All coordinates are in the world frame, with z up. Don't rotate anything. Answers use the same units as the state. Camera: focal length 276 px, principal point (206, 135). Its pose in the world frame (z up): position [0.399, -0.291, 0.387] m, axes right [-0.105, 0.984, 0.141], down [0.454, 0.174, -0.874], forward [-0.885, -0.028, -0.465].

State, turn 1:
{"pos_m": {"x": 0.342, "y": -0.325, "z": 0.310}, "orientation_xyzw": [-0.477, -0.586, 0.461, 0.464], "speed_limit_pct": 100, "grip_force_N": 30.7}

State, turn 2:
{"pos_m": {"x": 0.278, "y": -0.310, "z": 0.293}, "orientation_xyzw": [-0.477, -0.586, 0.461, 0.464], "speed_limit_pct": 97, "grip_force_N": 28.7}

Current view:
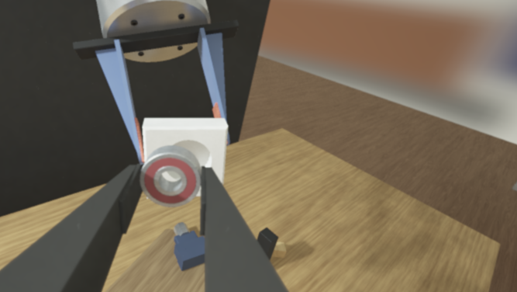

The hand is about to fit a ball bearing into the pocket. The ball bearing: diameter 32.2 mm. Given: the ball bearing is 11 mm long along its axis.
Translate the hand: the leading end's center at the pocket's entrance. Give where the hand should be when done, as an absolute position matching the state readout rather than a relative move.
{"x": 0.247, "y": -0.305, "z": 0.281}

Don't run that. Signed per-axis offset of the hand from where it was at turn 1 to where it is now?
{"x": -0.064, "y": 0.015, "z": -0.017}

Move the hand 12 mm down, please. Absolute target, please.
{"x": 0.278, "y": -0.310, "z": 0.281}
